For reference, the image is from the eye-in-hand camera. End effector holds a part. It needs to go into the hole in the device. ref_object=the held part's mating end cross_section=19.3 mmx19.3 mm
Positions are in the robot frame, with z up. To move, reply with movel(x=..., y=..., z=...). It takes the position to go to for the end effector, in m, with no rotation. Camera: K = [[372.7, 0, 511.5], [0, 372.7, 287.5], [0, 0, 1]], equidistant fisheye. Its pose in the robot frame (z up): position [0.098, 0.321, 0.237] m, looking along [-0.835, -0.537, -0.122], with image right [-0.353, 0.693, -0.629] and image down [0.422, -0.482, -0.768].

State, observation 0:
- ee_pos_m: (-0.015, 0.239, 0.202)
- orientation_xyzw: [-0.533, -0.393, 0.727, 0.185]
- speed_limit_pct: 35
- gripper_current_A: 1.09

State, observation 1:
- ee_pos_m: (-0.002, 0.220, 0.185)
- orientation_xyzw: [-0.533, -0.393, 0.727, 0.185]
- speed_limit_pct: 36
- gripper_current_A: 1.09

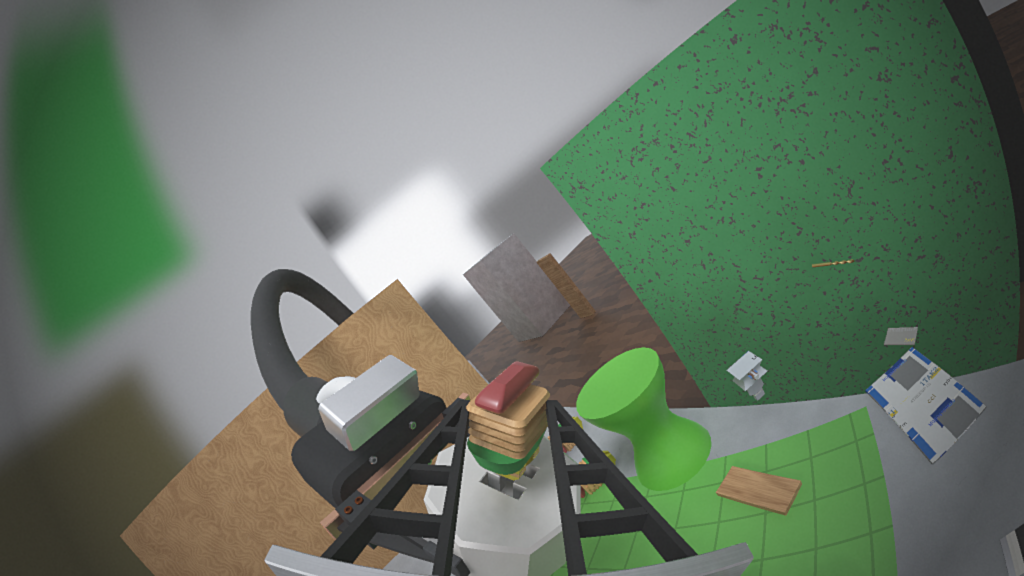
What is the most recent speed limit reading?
36%
